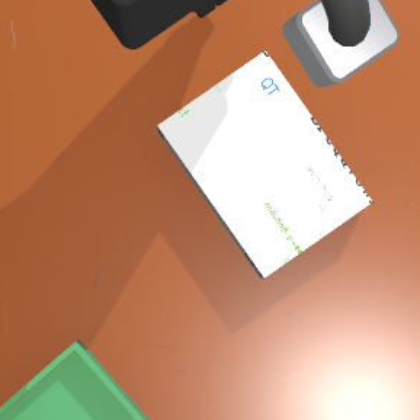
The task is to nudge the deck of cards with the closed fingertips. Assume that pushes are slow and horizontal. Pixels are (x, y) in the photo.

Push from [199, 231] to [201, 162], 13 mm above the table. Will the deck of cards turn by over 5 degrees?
Yes
